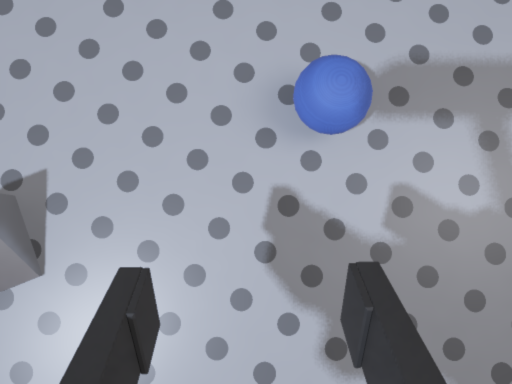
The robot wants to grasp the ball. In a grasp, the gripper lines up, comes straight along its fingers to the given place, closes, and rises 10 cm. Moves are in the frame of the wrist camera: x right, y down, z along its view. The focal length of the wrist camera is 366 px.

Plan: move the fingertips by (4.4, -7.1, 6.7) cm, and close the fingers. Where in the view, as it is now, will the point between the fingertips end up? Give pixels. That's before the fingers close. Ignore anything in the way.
(348, 99)

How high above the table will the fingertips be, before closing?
3.5 cm

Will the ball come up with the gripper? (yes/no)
no

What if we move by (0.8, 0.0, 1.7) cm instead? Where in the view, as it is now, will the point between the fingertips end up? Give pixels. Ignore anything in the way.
(274, 279)

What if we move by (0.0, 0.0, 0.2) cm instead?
(250, 292)

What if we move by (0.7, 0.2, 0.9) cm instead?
(274, 290)

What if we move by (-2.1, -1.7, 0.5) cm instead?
(177, 230)

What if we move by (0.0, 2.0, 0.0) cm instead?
(250, 366)

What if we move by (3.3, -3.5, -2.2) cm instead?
(401, 159)

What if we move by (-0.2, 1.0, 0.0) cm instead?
(241, 331)

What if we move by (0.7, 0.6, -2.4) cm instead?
(279, 353)
